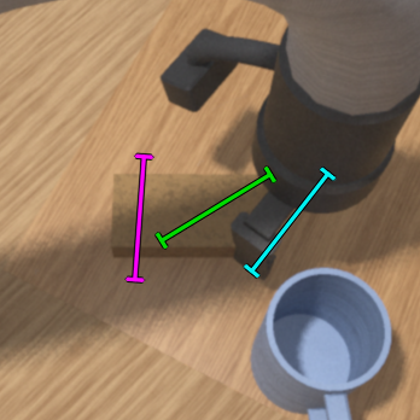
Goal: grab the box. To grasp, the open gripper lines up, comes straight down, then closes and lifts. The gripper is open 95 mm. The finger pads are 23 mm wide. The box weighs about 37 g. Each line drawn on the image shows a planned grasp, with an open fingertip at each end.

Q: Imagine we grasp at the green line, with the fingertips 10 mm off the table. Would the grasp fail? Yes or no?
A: Yes
